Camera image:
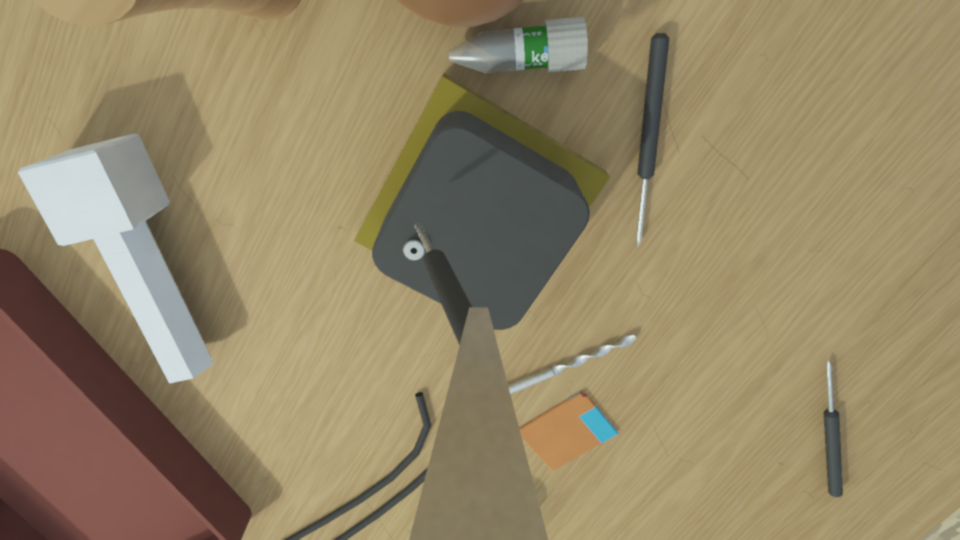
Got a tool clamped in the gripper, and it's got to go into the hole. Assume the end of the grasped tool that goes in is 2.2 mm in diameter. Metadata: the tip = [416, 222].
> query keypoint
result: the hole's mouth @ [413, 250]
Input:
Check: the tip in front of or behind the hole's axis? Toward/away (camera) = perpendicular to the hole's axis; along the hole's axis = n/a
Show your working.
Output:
Tip at [416, 222], hole at [413, 250]
Gap along the axis ≈ 9.5 mm
Pushed straight in, it lands at [418, 212]
Its miss has a component of 38.3 px toward the viewer
Scale that way ≈ 2.7 px/mm
Offset = 38.3 / 2.7 = 14.2 mm
Answer: In front
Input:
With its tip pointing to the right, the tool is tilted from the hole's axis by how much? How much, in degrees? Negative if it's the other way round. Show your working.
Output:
Tip at [416, 222]
50 mm back along its center line: [449, 290]
If it were straight, that would be at [398, 288]
The difference has a component of 50.1 px to the right
At about 3.95 px/mm, that's 50.1 / 3.95 = 12.7 mm
Its tail end leans asin(12.7 / 50) = 15° that way, so its tip points to the left
Answer: -15
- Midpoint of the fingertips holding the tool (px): [478, 334]
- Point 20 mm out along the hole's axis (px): [407, 274]
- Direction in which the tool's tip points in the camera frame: [-0.26, -0.42, 0.87]
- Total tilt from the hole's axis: 15°
